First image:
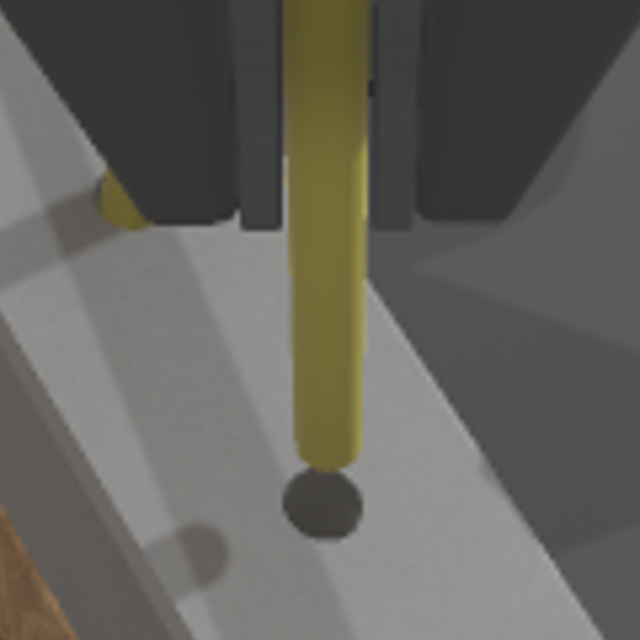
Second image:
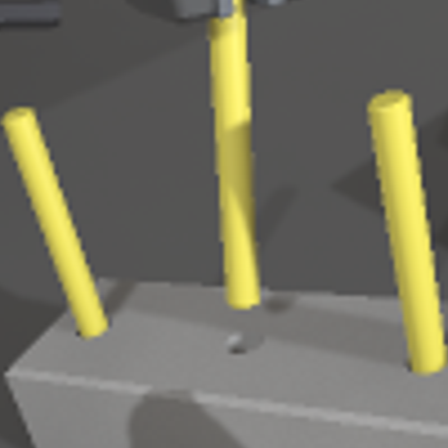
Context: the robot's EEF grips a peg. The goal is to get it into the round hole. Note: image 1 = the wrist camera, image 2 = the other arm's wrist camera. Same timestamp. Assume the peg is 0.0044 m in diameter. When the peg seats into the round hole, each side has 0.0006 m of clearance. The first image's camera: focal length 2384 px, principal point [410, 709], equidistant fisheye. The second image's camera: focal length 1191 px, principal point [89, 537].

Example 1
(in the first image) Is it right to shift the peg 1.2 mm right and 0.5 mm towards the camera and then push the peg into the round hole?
Not yet. Swing the peg's rear end 11° right and 5° away from the camera, pivoting on its leading end. Then make that move, and push it straight in.

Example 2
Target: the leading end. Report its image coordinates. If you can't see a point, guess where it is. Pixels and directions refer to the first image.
[328, 444]

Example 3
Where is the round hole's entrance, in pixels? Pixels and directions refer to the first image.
[323, 504]

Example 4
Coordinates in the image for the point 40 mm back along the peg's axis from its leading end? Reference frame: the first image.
[326, 68]

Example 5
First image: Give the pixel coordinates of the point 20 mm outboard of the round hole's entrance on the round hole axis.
[388, 348]

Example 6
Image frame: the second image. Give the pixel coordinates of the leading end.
[243, 303]

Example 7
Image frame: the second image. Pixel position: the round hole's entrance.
[244, 342]

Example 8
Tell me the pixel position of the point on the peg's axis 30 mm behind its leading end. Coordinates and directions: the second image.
[230, 77]

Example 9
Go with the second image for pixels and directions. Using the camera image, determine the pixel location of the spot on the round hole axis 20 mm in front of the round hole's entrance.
[210, 215]

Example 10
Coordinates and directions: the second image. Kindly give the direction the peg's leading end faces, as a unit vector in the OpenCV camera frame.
[0.13, 0.82, 0.56]

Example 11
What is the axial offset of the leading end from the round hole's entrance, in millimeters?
6.4 mm

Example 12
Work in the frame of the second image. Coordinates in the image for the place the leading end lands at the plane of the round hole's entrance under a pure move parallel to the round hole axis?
[253, 341]

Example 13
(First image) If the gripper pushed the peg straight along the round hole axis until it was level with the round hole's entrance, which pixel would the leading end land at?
[309, 491]
